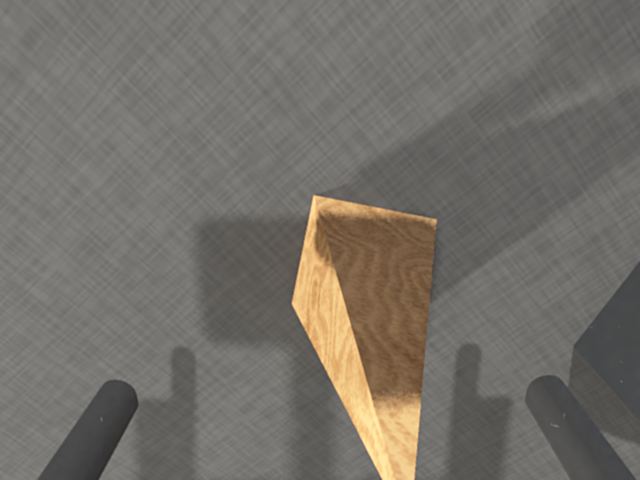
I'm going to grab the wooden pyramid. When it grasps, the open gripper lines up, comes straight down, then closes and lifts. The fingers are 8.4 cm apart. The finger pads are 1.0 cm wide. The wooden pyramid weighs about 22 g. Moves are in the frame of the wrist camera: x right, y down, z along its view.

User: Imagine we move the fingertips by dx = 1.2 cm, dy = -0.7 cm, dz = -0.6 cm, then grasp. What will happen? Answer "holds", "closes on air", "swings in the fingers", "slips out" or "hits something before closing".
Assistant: holds
